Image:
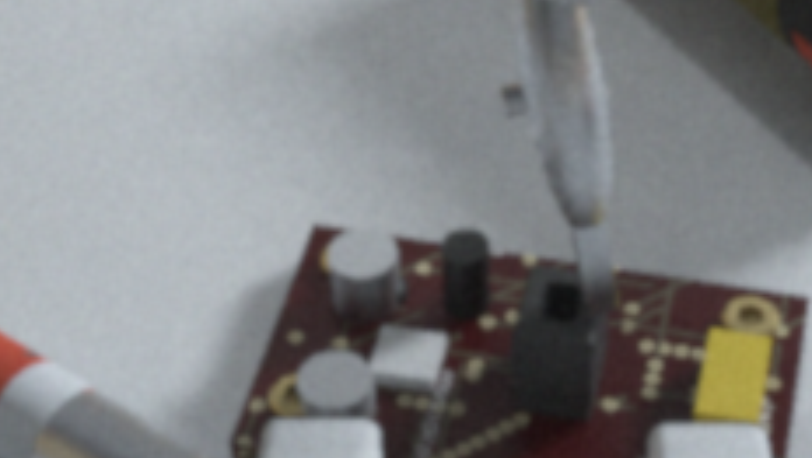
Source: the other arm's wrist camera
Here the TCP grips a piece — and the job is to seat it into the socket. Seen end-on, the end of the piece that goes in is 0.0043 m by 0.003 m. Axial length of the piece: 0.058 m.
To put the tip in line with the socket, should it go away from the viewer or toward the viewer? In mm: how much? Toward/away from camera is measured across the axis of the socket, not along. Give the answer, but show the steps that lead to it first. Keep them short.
Tip at (600, 299), socket at (561, 301)
Gap along the axis ≈ 0.6 mm
Pushed straight in, it lands at (600, 303)
Its miss has a component of 1.1 px toward the viewer
Scale that way ≈ 7.99 px/mm
Offset = 1.1 / 7.99 = 0.1 mm
=> away, 0.1 mm
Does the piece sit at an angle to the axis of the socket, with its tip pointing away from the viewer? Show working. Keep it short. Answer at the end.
Tip at (600, 299)
30 mm back along its center line: (552, 26)
If it were straight, that would be at (610, 54)
The difference has a component of 32.5 px away from the viewer
At about 7.94 px/mm, that's 32.5 / 7.94 = 4.1 mm
Its top leans asin(4.1 / 30) = 8° that way, so its tip points toward the viewer
=> no
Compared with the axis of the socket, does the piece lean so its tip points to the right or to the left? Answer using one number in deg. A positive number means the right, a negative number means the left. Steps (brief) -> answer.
Tip at (600, 299)
30 mm back along its center line: (552, 26)
If it were straight, that would be at (610, 54)
The difference has a component of 58.9 px to the left
At about 12.16 px/mm, that's 58.9 / 12.16 = 4.8 mm
Its top leans asin(4.8 / 30) = 9° that way, so its tip points to the right
=> 9
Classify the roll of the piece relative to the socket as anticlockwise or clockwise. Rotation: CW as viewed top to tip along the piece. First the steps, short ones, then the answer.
Across its tip, its midline runs from (585, 303) to (616, 296)
Matched to the socket, that would run from (585, 299) to (616, 299)
So it's rolled about 21° anticlockwise
=> anticlockwise
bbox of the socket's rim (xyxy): [537, 280, 584, 323]
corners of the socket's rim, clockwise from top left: (547, 280), (584, 285), (575, 323), (537, 317)
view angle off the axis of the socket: 42°
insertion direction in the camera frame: [0.02, 0.67, 0.74]
